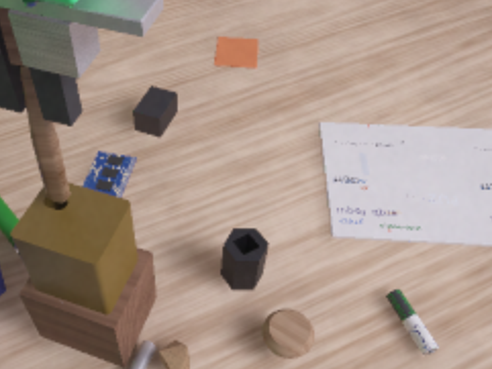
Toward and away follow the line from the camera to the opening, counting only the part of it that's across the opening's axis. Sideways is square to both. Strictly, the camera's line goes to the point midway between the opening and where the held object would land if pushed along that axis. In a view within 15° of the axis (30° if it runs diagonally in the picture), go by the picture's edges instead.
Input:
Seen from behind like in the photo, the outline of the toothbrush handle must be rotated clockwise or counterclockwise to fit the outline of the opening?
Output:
clockwise
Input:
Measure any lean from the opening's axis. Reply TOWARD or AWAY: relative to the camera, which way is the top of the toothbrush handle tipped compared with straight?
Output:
TOWARD
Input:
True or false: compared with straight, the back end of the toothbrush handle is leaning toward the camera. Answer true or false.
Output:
true
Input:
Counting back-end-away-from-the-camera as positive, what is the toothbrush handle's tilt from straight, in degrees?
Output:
-2 degrees
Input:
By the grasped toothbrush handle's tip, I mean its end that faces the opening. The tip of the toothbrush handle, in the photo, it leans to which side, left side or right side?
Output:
left
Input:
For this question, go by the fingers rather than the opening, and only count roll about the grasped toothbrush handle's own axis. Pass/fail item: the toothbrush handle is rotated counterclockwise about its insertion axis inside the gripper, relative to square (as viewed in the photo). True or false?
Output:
True
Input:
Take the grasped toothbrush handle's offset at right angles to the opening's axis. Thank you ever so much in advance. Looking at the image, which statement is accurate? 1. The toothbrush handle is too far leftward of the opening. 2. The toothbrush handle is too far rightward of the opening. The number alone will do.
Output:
2
